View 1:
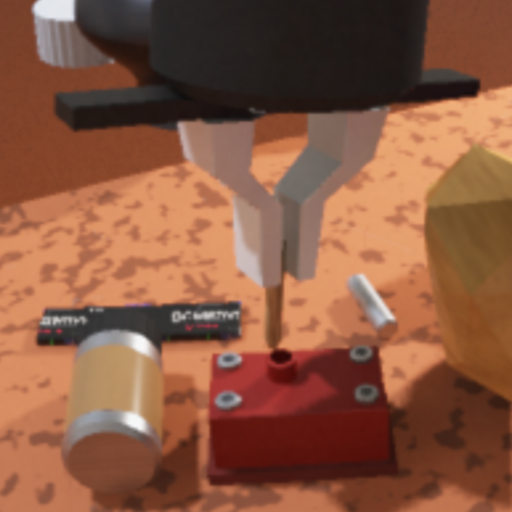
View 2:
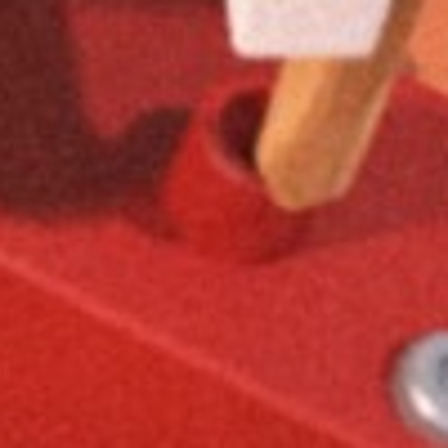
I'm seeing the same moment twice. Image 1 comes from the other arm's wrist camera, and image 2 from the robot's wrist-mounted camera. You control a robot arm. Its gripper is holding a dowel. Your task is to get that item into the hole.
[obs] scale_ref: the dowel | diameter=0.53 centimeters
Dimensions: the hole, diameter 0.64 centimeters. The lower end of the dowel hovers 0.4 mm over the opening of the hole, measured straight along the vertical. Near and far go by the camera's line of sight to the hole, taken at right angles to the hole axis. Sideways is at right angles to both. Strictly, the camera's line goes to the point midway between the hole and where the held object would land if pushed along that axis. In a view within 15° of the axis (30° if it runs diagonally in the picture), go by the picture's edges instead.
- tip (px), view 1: (272, 348)
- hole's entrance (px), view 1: (281, 357)
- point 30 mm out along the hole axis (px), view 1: (274, 270)
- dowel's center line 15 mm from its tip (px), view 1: (274, 301)
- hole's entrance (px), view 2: (274, 131)
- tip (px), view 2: (294, 191)
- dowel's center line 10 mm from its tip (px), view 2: (334, 82)
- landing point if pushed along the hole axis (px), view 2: (291, 195)
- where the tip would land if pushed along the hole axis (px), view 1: (272, 349)
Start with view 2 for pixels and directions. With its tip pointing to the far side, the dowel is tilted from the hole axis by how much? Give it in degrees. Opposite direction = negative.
11
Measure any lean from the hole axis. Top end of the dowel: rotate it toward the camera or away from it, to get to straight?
Away
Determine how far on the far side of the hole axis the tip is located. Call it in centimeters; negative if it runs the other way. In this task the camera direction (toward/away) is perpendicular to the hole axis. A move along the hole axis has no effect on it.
-0.37
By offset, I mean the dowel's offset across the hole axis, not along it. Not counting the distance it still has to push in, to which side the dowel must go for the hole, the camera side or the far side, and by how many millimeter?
To the far side, 3.7 mm.
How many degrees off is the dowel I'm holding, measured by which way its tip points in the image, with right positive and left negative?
5°
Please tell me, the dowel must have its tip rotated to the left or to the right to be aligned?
To the left.
